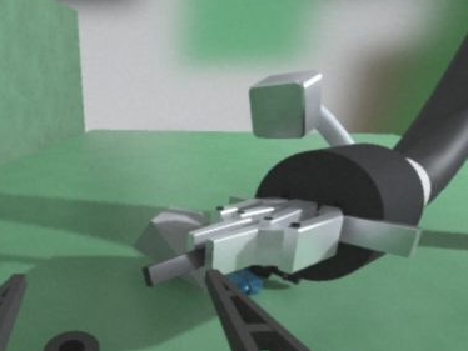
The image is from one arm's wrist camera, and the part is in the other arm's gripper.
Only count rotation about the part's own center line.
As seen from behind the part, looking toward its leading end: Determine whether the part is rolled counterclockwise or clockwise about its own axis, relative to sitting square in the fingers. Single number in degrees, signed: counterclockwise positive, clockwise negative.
-22
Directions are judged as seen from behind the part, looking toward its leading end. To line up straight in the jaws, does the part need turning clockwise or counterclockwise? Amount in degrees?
Counterclockwise, 22°
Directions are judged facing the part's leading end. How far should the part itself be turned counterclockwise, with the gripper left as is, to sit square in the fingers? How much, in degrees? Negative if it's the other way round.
-22
